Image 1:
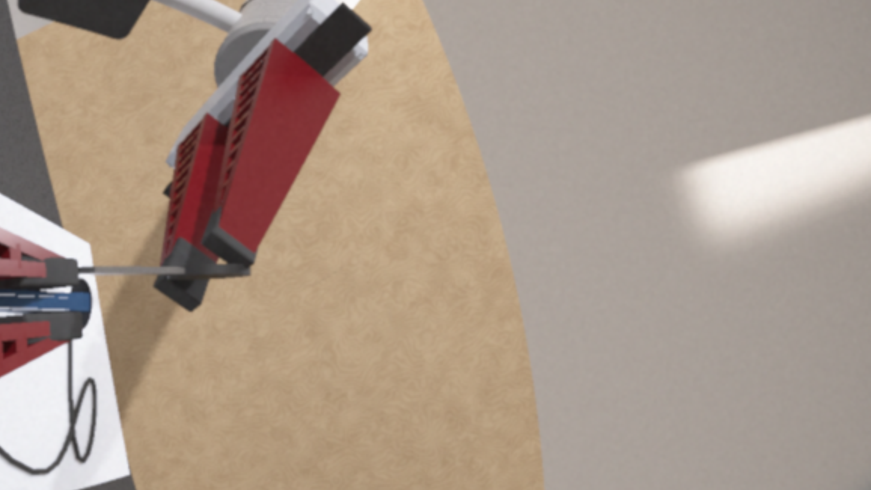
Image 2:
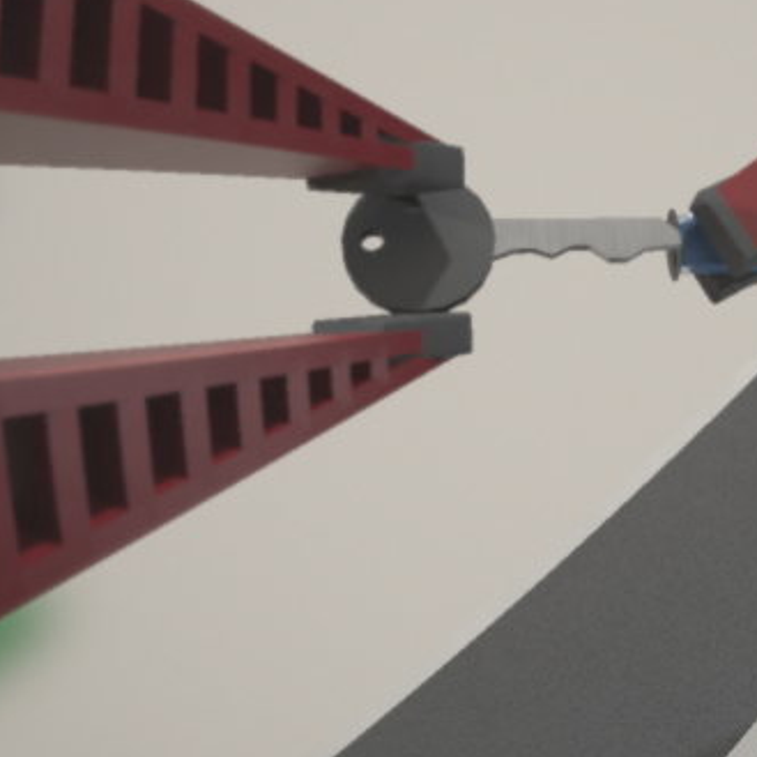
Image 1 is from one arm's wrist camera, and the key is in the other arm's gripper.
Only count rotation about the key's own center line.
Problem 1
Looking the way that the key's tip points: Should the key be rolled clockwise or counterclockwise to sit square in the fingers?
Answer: Clockwise
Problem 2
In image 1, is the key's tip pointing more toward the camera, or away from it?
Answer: Toward
